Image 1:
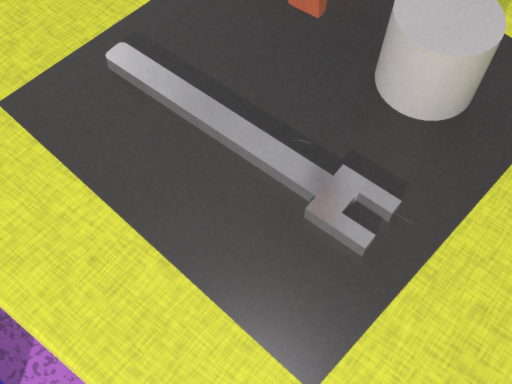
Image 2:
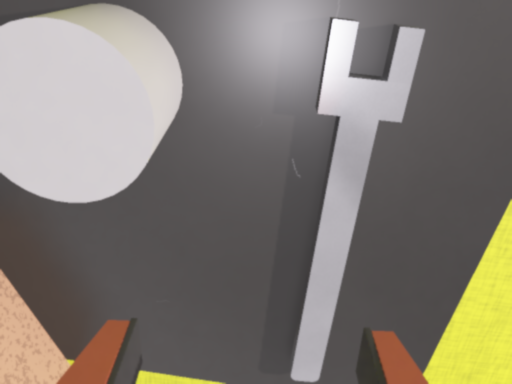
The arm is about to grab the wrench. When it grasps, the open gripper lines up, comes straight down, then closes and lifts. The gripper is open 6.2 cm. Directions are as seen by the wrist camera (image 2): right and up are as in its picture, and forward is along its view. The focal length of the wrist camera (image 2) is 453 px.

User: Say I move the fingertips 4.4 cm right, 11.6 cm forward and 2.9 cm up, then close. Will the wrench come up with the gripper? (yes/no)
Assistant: yes
